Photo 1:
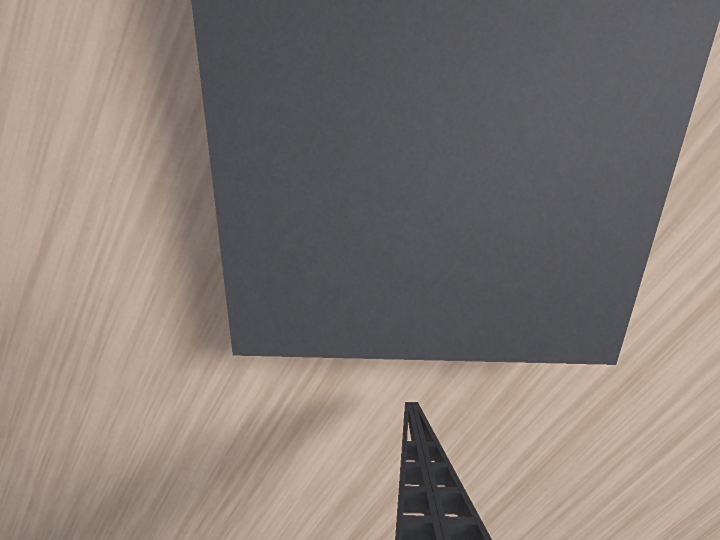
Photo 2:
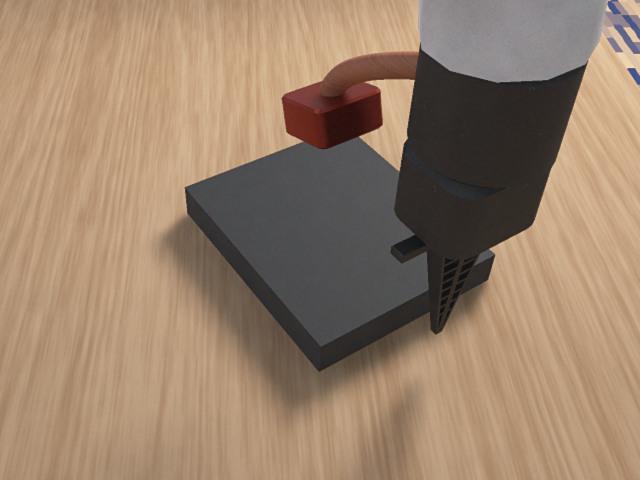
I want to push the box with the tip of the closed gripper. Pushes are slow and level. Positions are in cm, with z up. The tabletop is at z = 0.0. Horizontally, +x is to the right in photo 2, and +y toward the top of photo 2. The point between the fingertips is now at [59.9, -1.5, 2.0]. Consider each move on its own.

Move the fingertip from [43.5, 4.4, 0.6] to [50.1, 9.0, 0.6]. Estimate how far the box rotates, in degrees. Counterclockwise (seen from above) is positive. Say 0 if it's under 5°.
-14

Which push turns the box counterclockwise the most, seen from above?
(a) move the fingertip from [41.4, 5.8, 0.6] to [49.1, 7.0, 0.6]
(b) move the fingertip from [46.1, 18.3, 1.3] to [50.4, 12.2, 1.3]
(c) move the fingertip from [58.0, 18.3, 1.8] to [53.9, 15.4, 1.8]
(c)

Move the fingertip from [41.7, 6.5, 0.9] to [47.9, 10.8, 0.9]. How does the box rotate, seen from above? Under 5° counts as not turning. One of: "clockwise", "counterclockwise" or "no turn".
clockwise

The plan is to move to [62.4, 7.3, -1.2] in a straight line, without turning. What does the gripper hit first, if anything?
The box

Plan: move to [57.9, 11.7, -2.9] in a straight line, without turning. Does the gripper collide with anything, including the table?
Yes

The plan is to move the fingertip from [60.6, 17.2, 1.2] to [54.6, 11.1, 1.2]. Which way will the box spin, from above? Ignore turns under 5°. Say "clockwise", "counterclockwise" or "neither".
counterclockwise

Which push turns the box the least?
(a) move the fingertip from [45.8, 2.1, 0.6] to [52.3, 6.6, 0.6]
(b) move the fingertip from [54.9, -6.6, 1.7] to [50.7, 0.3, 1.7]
(a)

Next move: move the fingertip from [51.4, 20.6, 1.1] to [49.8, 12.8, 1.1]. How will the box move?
It slides, and turns counterclockwise by about 10° (seen from above).

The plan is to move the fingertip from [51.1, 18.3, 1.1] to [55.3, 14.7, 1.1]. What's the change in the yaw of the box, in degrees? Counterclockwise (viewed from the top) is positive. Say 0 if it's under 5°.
-13

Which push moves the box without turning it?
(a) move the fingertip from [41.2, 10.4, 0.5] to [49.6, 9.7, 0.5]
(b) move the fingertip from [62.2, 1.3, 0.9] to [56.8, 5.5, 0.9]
(b)
